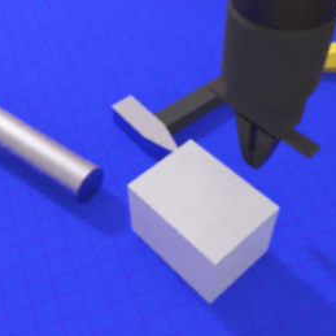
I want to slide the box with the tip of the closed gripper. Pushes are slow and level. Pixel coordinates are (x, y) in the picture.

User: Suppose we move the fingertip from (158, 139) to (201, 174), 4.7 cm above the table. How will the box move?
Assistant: It slides, and turns clockwise by about 20° (seen from above).
